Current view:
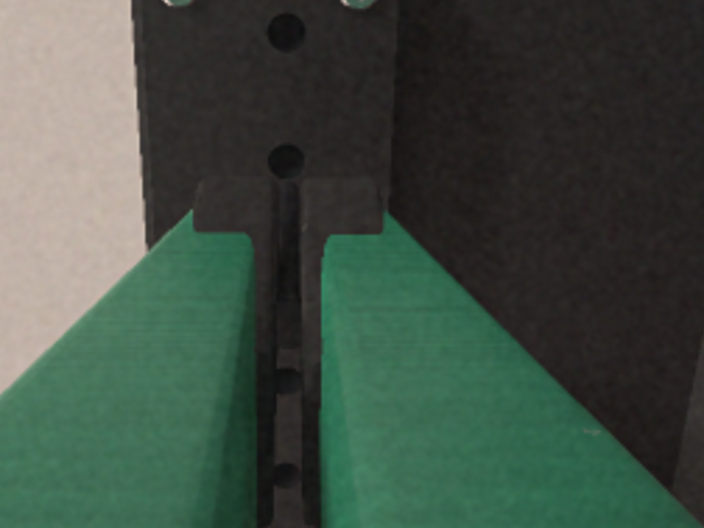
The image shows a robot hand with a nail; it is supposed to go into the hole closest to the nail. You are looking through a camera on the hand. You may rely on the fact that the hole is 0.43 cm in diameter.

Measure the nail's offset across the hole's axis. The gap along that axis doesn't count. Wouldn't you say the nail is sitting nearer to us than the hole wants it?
No

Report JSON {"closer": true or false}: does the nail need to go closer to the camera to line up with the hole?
{"closer": true}

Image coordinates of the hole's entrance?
(286, 161)

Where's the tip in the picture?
(289, 180)

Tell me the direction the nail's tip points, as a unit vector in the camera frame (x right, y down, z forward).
[-0.03, -0.43, 0.90]

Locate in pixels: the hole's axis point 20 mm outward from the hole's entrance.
(285, 226)

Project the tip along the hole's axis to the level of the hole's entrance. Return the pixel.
(289, 173)

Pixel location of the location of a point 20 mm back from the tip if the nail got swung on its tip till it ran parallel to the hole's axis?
(289, 250)
